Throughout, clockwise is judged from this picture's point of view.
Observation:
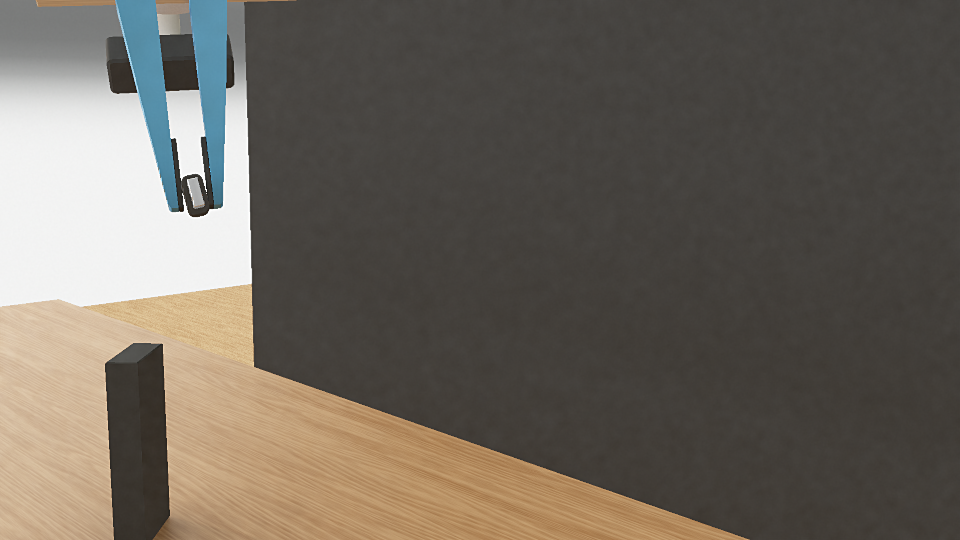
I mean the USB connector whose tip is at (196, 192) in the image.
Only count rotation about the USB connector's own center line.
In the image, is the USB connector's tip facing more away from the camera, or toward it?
Toward
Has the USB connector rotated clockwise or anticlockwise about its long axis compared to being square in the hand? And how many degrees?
9° anticlockwise
